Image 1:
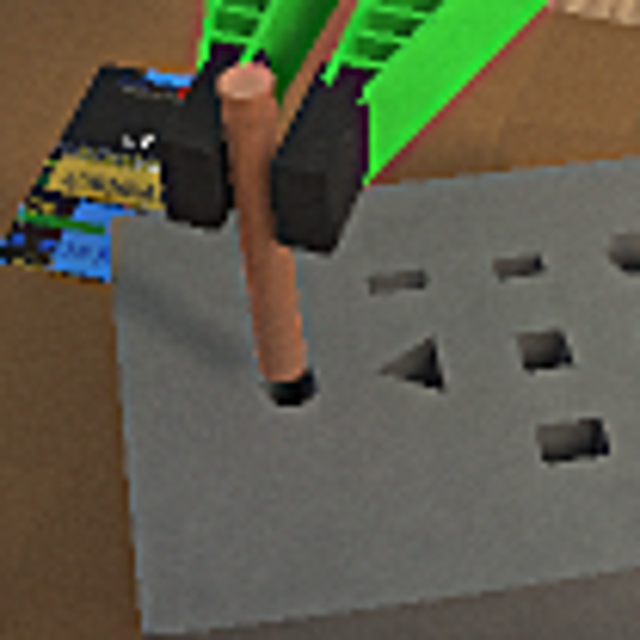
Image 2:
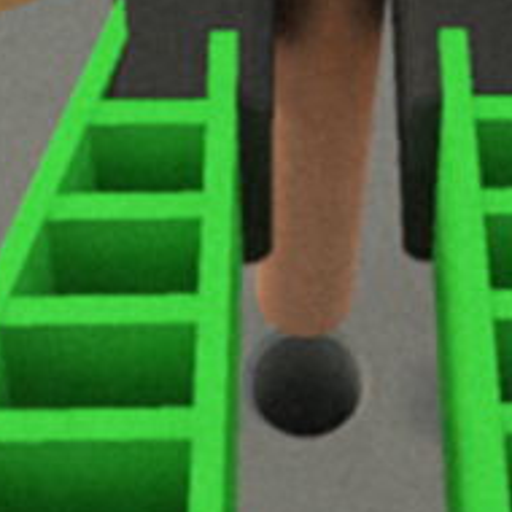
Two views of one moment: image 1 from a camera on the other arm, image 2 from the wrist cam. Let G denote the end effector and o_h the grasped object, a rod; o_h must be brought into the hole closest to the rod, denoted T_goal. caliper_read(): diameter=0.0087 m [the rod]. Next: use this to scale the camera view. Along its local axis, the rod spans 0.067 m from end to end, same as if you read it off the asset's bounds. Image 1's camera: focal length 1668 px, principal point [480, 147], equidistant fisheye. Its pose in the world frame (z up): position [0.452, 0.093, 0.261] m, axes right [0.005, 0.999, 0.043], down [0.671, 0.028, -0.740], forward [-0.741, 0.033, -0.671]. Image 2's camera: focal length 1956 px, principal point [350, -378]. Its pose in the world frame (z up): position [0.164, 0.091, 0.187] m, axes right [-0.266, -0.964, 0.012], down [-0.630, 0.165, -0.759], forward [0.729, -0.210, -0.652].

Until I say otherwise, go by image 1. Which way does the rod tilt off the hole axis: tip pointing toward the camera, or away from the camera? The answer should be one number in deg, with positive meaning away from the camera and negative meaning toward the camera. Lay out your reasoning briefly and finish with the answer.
If it were straight, the rod would be seen about 40° from end-on
It's seen about 42° from end-on
Its upper end leans 42 - 40 = 2° away from the camera, so its tip points toward the camera
Answer: -2
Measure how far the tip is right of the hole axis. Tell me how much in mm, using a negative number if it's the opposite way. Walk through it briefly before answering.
Tip at [282, 364], hole at [289, 382]
Gap along the axis ≈ 9.1 mm
Pushed straight in, it lands at [284, 395]
Its miss has a component of 5.8 px left
Scale that way ≈ 5.31 px/mm
Offset = 5.8 / 5.31 = 1.1 mm
Answer: -1.1
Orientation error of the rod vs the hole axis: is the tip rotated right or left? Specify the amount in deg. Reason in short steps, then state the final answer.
Tip at [282, 364]
50 mm back along its center line: [255, 161]
If it were straight, that would be at [269, 164]
The difference has a component of 13.7 px left
At about 6.15 px/mm, that's 13.7 / 6.15 = 2.2 mm
Its upper end leans asin(2.2 / 50) = 3° that way, so its tip points right
Answer: right, 3°
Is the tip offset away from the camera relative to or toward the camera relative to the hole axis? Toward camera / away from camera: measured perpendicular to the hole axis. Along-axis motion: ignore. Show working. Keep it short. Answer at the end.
Image 1: tip at [282, 364], hole at [289, 382]
Image 2: tip at [304, 292], hole at [307, 380]
Let g be the gap along the axis, d the offset away from image 1's camera, and s the offset to the right in image 1
s ≈ -1.1 mm
In image 1 it looks 3.3 mm out along the axis: 0.64 g + 0.77 d = 3.3
In image 2 it looks 7.3 mm out along the axis: 0.47 g - 0.82 d - 0.32 s = 7.3
Solving: g = 9.1 mm, d = -3.3 mm
Answer: toward
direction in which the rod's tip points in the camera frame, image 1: [0.00, 0.75, 0.66]
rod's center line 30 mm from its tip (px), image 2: [321, 89]
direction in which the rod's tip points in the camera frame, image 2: [-0.06, 0.76, 0.65]
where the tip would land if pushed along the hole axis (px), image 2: [305, 345]
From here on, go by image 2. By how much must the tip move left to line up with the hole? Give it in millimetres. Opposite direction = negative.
-0.2
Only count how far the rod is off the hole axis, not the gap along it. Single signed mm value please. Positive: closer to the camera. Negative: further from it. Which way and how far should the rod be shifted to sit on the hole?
3.4
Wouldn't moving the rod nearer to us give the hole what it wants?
Yes
